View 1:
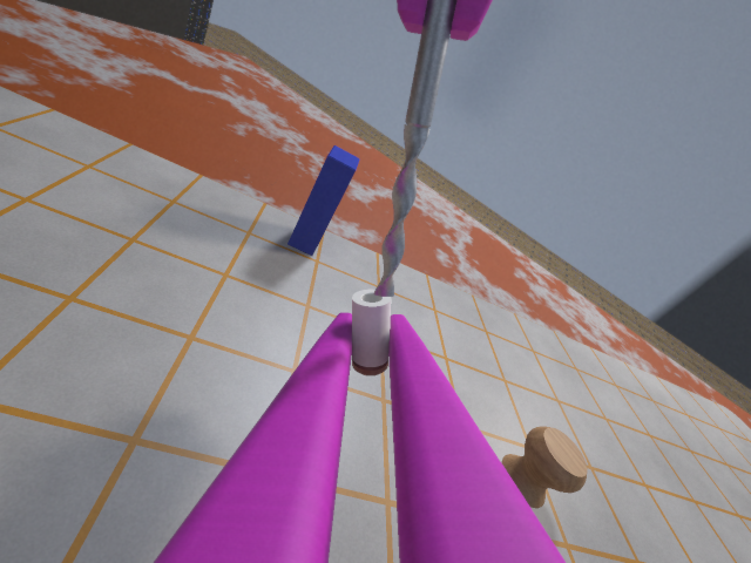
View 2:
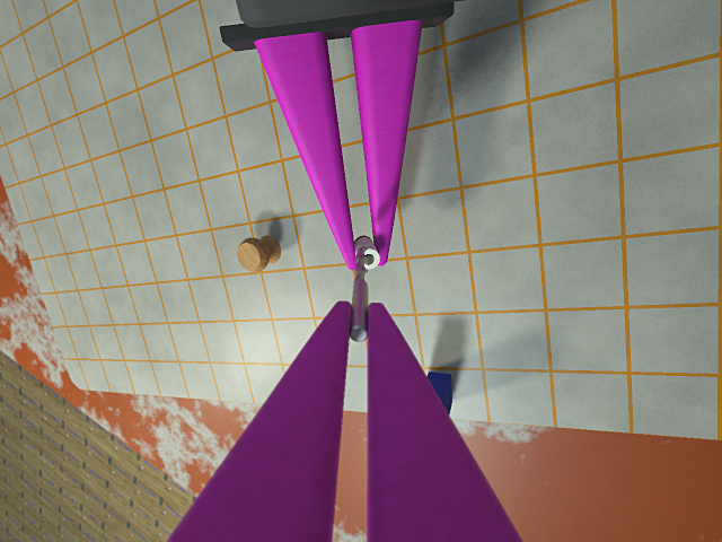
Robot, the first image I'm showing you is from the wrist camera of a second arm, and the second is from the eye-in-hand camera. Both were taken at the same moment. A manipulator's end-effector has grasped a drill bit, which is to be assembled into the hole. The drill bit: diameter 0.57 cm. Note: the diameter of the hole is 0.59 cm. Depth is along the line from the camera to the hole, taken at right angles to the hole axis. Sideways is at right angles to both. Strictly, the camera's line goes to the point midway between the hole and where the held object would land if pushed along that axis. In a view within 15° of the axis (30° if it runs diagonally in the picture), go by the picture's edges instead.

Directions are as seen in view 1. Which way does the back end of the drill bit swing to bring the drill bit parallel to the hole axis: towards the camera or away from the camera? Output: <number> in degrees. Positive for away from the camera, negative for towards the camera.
1
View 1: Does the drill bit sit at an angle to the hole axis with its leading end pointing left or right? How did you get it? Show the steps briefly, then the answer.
Leading end at (383, 294)
50 mm back along its center line: (425, 84)
If it were straight, that would be at (392, 81)
The difference has a component of 33.5 px right
At about 4.76 px/mm, that's 33.5 / 4.76 = 7.0 mm
Its back end leans asin(7.0 / 50) = 8° that way, so its leading end points left
=> Left
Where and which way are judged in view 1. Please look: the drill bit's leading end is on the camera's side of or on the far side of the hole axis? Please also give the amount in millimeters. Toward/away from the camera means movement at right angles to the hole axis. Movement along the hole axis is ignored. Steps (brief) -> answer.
View 1: leading end at (383, 294), hole at (371, 297)
View 2: leading end at (362, 249), hole at (369, 259)
Let g be the gap along the axis, d the offset away from view 1's camera, and s the offset to the right in view 1
s ≈ 3.3 mm
In view 1 it looks 0.9 mm out along the axis: 0.9 g + 0.44 d - 0.01 s = 0.9
In view 2 it looks -5.7 mm out along the axis: 0.39 g + 0.89 d - 0.23 s = -5.7
Solving: g = 4.8 mm, d = -7.6 mm
=> Camera's side, 7.6 mm
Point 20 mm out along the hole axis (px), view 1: (373, 229)
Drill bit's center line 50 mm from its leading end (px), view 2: (360, 295)
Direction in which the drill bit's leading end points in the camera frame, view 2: [0.03, -0.36, 0.93]
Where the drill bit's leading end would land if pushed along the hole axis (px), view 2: (361, 246)
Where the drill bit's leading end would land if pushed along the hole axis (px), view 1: (383, 310)
